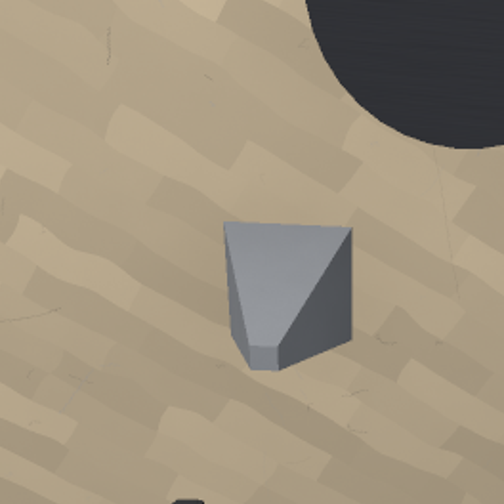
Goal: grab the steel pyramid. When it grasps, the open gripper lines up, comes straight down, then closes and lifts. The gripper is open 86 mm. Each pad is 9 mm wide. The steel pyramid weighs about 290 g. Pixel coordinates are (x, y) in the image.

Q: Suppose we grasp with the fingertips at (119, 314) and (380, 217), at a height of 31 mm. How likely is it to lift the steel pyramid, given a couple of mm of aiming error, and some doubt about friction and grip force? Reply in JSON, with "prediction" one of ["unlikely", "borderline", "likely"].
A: {"prediction": "unlikely"}
